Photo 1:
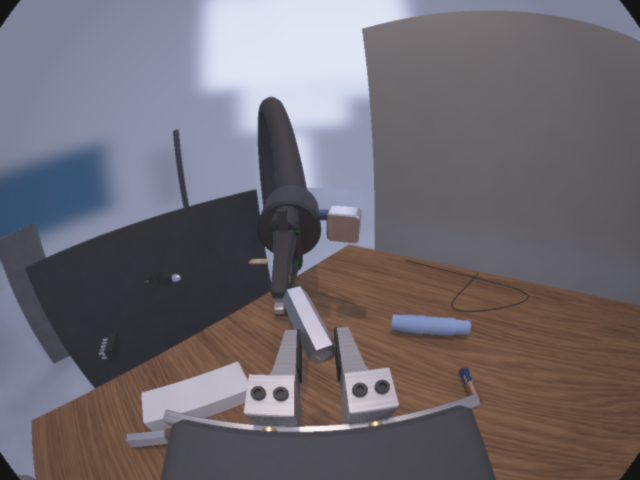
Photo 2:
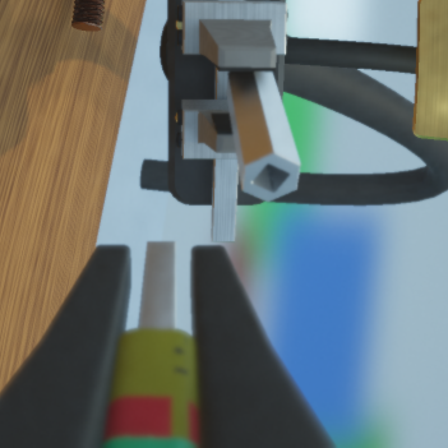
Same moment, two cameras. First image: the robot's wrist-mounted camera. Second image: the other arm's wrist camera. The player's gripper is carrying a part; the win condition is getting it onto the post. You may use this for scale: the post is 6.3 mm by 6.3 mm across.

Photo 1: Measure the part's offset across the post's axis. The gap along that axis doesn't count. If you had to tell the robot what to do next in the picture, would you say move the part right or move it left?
I'd say move it left.

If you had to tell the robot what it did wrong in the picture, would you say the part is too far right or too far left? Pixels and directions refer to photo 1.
I'd say it's too far right.

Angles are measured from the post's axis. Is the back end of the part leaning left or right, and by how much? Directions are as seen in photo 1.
Right, 19°

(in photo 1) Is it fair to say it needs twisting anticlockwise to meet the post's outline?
No

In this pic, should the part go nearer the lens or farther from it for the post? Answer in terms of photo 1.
Farther

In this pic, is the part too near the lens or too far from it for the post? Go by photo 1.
Too near

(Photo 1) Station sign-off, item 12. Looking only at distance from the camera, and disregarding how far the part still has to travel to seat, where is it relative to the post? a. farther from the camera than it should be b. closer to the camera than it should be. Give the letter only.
b
